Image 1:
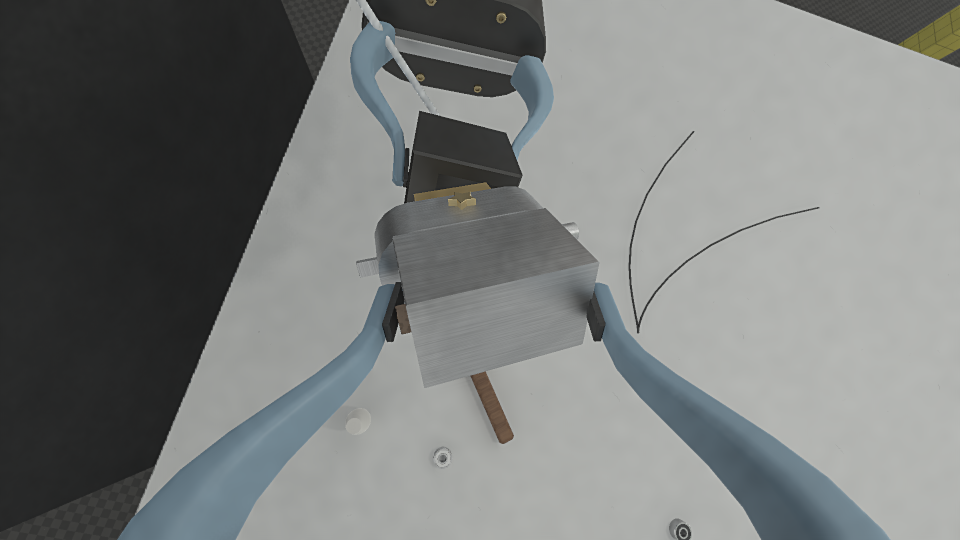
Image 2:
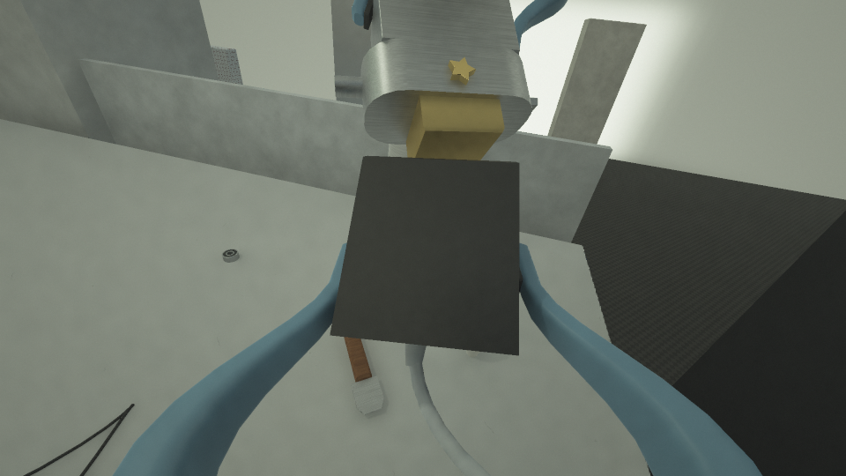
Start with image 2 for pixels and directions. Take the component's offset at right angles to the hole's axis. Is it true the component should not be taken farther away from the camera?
No
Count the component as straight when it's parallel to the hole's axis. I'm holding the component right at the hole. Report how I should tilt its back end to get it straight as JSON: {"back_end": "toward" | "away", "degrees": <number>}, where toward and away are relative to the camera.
{"back_end": "away", "degrees": 6}
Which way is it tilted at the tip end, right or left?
right
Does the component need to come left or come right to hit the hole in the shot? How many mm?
Left, 6 mm
